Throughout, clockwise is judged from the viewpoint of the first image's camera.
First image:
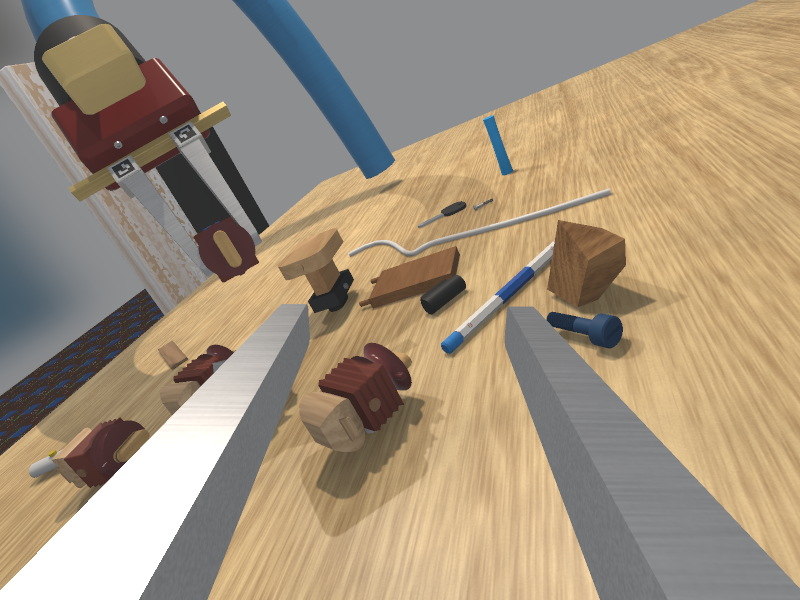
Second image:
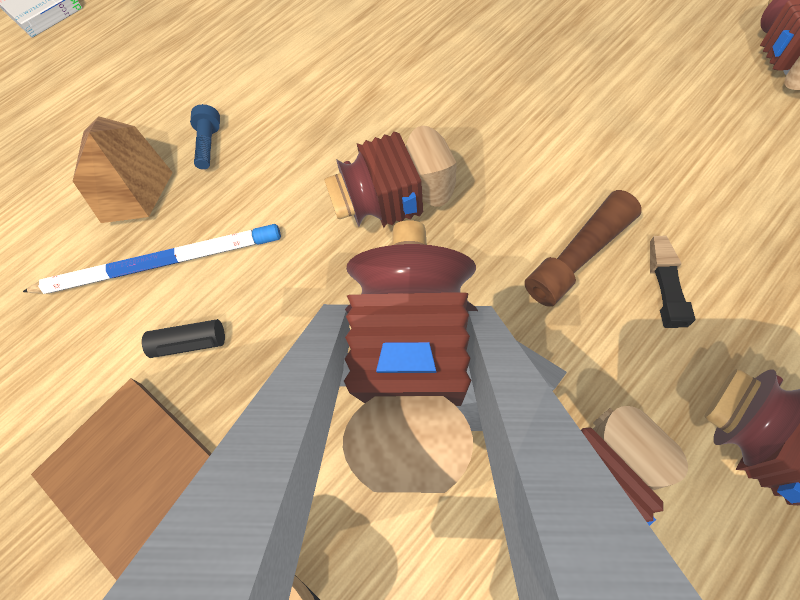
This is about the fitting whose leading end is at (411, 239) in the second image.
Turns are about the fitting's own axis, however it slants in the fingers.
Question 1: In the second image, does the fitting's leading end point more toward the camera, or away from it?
Away
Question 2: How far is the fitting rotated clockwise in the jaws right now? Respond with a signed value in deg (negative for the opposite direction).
4
